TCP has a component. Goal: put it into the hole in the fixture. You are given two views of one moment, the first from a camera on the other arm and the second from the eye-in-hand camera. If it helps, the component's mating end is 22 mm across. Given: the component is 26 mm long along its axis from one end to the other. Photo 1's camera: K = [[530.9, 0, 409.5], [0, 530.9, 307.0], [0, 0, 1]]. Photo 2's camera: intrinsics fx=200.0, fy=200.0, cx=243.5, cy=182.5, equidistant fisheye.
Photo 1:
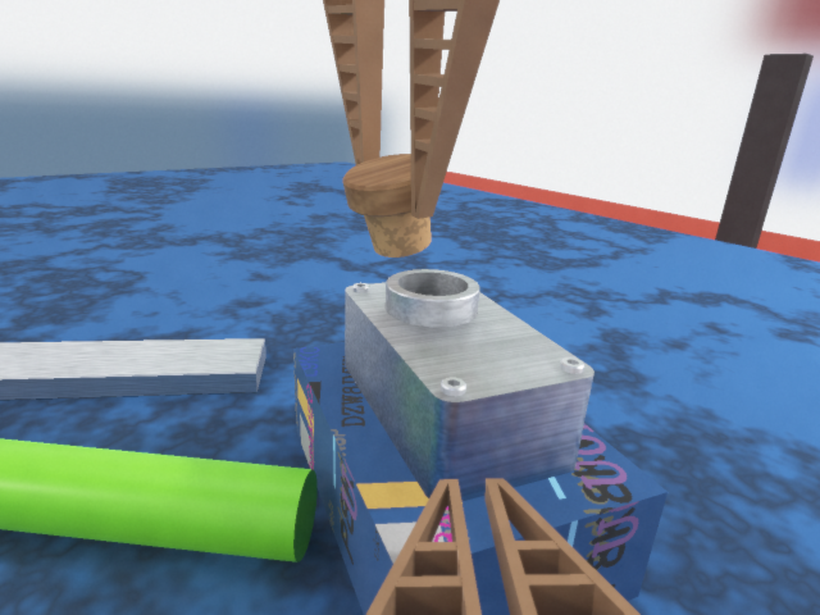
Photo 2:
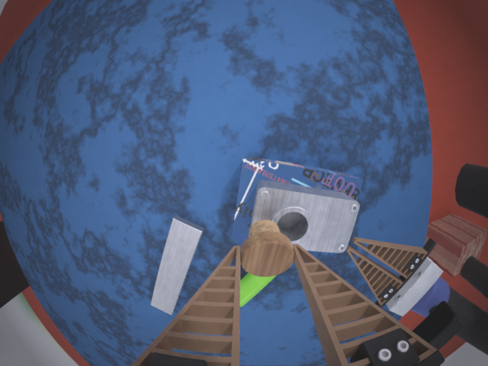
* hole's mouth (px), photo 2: (292, 227)
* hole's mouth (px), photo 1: (433, 283)
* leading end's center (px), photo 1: (402, 243)
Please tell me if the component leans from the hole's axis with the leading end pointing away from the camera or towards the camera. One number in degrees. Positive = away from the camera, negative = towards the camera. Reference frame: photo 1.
11.9
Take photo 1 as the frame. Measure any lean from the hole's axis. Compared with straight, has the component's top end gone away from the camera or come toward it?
Toward
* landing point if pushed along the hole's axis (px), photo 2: (263, 226)
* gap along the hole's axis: 8.0 mm
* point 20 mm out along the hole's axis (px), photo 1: (437, 221)
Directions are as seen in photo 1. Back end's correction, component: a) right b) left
a
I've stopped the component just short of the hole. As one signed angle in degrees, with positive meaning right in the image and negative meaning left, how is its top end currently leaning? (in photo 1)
-10.7°
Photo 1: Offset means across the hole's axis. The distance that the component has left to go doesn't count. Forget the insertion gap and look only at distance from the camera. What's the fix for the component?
Move it toward the camera.
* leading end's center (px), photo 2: (264, 231)
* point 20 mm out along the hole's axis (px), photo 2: (297, 240)
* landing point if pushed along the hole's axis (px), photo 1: (401, 265)
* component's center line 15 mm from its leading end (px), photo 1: (395, 202)
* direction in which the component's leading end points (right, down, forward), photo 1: [0.15, 0.83, 0.54]
